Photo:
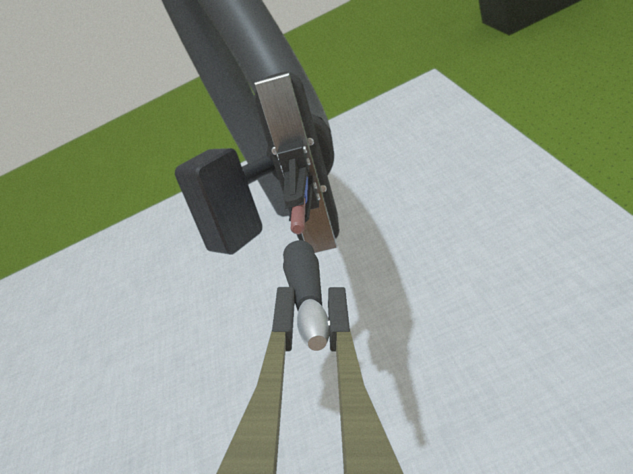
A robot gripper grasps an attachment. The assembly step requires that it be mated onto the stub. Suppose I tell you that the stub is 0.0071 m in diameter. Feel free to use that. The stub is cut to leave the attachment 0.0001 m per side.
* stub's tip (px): (297, 229)
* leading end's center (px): (298, 254)
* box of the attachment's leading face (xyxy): [283, 240, 314, 267]
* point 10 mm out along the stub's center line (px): (296, 238)
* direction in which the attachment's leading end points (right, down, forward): [-0.14, -0.42, 0.90]
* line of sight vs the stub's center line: 26 degrees
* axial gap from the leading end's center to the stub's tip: 0.0288 m
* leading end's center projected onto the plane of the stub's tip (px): (300, 226)
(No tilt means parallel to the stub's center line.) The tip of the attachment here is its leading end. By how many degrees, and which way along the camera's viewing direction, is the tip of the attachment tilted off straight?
2° away from the camera
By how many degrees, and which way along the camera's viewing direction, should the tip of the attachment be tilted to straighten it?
2° toward the camera
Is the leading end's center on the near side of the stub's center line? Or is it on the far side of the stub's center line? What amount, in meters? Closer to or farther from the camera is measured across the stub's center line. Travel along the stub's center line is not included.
near side, 0.0016 m
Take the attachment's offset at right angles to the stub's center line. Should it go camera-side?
No.
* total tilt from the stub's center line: 7 degrees
